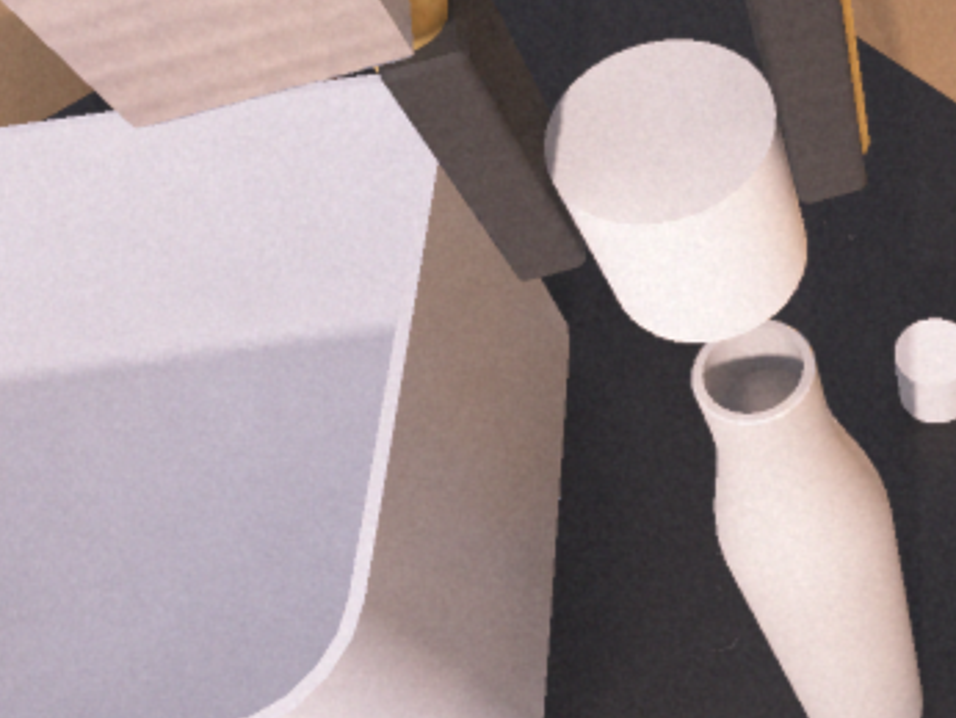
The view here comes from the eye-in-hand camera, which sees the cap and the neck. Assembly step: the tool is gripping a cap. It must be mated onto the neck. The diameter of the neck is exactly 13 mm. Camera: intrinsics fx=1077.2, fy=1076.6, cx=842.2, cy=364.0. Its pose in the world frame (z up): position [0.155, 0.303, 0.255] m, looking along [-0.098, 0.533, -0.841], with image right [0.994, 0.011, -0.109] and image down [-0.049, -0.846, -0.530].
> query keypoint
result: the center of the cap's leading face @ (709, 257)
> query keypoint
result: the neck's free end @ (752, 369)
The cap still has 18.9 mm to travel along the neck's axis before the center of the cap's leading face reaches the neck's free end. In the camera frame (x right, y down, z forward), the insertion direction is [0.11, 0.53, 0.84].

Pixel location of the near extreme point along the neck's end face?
(770, 419)
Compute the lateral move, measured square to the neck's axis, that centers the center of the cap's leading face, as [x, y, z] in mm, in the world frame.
[0.5, 0.0, 0.0]
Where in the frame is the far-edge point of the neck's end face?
(736, 321)
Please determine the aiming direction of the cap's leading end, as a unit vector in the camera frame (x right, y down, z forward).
[0.11, 0.47, 0.88]
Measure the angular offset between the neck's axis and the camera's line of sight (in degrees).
34°
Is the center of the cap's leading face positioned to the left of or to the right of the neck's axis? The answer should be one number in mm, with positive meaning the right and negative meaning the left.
-0.4
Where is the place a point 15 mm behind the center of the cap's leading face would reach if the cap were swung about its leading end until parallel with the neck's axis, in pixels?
(668, 138)
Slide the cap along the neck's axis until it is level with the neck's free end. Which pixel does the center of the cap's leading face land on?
(748, 369)
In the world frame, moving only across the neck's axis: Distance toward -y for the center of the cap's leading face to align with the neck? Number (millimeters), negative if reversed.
0.0
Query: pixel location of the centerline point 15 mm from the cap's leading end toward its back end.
(667, 149)
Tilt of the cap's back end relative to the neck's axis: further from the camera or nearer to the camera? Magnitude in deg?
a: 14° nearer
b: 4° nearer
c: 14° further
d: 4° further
b
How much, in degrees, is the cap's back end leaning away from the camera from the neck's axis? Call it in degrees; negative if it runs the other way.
-4
